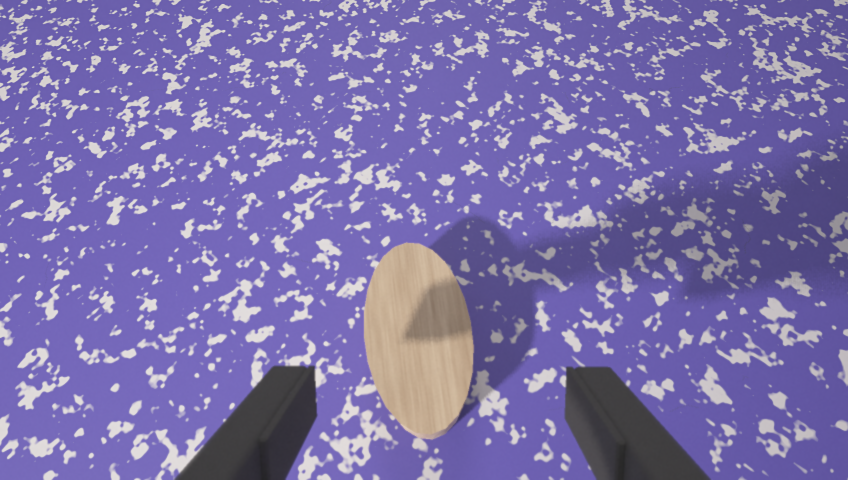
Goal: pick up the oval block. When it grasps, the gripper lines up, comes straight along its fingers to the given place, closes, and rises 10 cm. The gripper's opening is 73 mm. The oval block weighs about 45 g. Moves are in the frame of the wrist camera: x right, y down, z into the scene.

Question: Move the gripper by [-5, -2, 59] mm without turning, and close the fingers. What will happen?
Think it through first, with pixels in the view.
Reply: Open fingertips: [338, 340] and [510, 341]
Their height above the table: 14 mm
Way in: clear.
The fingers overlap it by 24 mm from their tips.
Width at the pads: 43 mm
Once gripped, the pads press on it head-on.
Weight: about 45 g
Center of mass: [419, 338]
The pads can hold that.
Answer: It's held firmly, and lifts cleanly.

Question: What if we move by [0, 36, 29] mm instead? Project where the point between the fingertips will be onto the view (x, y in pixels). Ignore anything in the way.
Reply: [436, 466]
